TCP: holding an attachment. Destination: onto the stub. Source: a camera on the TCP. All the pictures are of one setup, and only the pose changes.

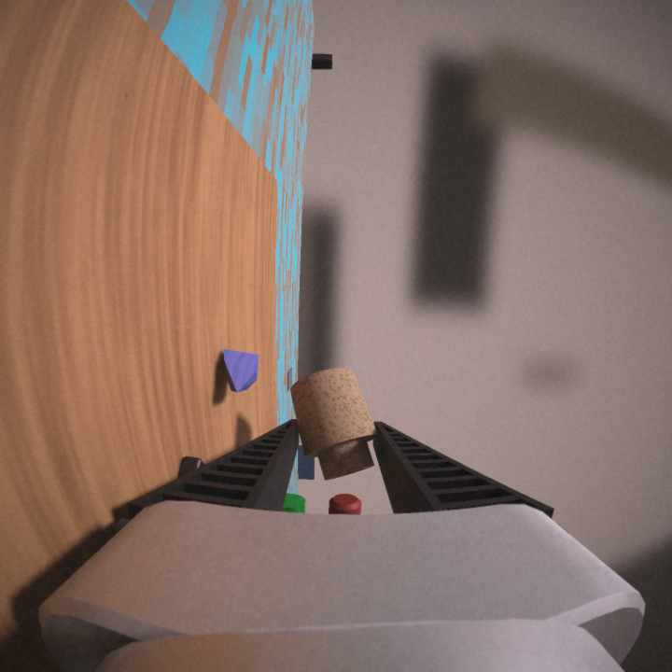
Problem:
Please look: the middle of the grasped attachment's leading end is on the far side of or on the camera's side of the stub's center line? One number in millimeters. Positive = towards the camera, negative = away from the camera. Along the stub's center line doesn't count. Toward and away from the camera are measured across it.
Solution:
-3
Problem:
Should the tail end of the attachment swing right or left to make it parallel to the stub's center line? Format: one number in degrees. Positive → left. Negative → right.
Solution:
-19
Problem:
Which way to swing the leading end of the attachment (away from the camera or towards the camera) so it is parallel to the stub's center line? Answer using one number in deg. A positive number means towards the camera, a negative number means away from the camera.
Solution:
-26
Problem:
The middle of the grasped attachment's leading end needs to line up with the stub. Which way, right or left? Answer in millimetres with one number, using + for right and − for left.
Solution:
-2
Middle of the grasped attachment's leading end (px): (349, 473)
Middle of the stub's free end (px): (345, 498)

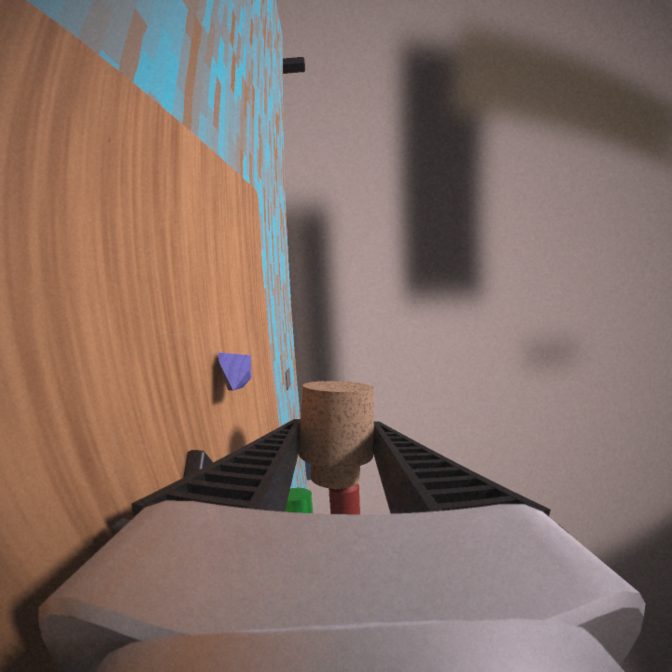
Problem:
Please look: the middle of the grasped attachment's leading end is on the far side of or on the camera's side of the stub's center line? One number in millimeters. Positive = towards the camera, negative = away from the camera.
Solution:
1
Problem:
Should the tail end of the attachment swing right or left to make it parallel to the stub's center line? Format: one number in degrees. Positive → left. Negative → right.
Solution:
5
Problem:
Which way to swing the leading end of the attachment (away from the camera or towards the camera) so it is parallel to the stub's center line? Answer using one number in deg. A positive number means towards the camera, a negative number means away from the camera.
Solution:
0
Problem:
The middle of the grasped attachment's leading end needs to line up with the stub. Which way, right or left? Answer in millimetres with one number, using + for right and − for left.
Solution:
4
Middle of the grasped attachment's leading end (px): (335, 478)
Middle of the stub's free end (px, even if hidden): (343, 483)

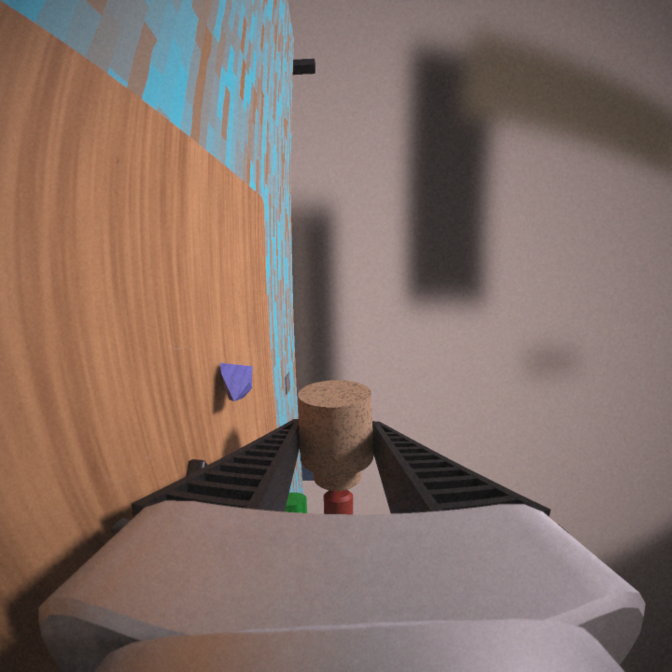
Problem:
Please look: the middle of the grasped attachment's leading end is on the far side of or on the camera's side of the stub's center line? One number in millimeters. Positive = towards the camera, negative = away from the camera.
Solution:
0
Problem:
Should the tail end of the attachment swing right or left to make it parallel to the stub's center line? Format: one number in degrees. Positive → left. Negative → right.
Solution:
-1
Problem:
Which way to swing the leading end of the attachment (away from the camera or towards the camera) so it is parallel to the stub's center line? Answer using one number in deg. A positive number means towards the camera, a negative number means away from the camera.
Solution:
12
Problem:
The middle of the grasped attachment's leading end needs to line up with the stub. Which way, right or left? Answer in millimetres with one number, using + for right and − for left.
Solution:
0
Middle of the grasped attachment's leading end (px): (337, 477)
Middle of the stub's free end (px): (338, 492)

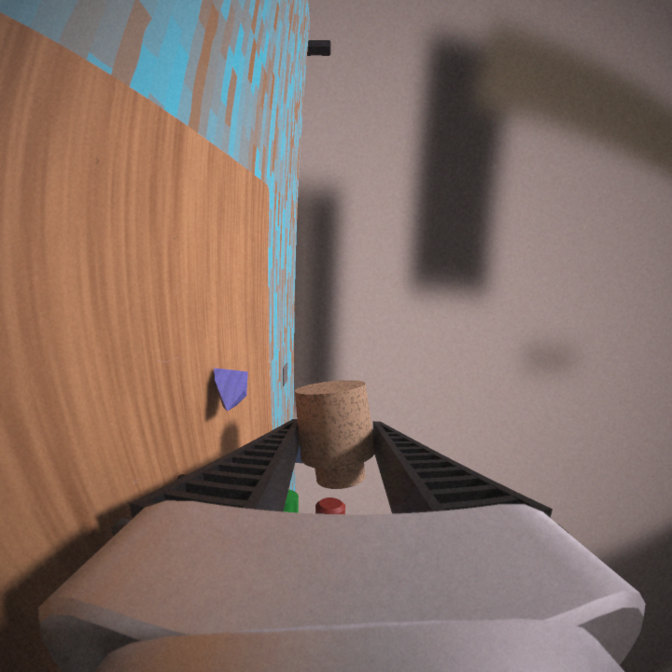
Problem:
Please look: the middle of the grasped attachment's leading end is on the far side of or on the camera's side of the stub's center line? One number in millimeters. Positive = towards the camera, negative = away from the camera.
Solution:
-1
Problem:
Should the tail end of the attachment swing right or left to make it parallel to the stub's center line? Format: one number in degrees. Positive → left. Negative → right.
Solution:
-8
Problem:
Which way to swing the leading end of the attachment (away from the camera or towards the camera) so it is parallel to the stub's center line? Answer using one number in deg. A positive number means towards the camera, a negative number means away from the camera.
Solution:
-2
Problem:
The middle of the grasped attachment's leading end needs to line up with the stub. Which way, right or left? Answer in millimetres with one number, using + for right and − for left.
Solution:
-5
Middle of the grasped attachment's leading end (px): (340, 478)
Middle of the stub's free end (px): (330, 503)
